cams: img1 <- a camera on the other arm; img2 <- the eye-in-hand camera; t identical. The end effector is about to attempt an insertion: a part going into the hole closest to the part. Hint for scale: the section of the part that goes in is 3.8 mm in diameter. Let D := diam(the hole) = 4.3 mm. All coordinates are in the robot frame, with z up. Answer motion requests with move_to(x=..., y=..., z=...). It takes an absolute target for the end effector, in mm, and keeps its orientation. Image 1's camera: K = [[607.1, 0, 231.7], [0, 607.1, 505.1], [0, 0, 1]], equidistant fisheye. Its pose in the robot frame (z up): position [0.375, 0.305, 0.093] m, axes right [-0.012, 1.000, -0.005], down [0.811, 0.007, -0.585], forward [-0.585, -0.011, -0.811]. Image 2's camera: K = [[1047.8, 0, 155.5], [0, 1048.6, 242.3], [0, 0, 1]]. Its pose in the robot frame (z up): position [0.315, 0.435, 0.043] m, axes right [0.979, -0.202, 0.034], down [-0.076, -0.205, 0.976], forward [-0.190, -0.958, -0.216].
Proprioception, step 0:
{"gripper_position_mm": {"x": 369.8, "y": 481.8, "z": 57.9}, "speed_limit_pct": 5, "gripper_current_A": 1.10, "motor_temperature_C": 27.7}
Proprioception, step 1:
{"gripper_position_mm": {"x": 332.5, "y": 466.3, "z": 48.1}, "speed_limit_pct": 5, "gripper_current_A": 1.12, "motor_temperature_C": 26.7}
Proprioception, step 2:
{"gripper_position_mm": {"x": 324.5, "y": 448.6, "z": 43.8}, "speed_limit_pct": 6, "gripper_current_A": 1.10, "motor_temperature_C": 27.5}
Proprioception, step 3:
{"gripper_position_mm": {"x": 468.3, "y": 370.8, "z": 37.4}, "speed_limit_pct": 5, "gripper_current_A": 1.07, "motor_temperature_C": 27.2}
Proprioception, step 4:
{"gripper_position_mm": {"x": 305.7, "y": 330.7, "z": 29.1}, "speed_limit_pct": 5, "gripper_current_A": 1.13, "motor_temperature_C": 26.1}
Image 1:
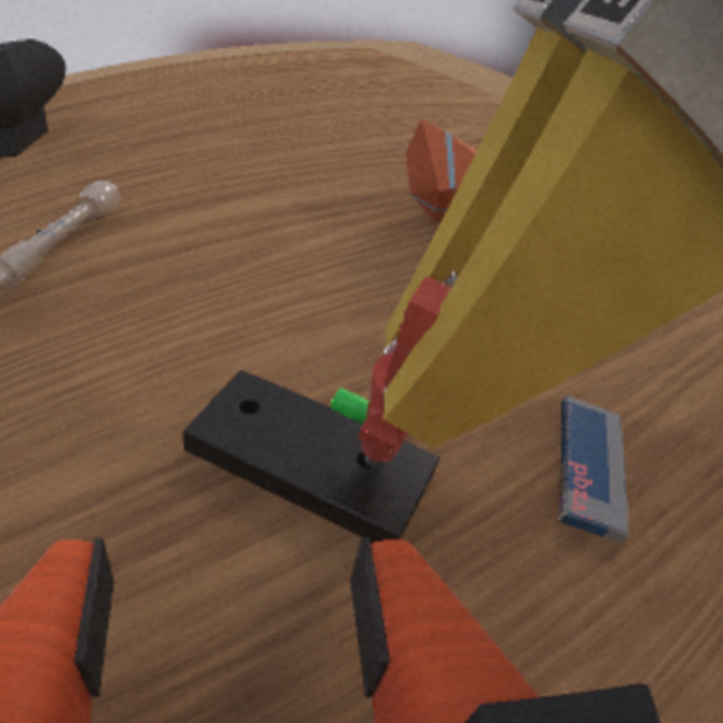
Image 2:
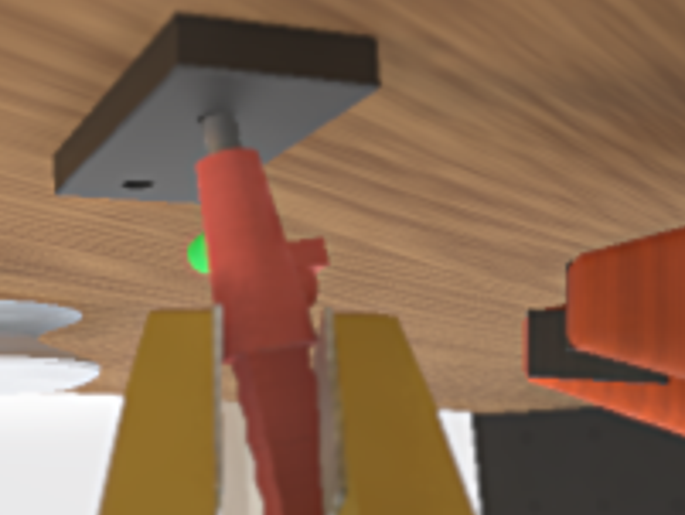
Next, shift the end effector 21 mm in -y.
move_to(x=305.7, y=309.7, z=29.1)

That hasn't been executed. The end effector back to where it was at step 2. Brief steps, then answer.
Now at {"x": 305.7, "y": 330.7, "z": 29.1}
Move by {"x": 18.8, "y": 117.9, "z": 14.7}
x: 305.7 + 18.8 = 324.5
y: 330.7 + 117.9 = 448.6
z: 29.1 + 14.7 = 43.8
So: move_to(x=324.5, y=448.6, z=43.8)
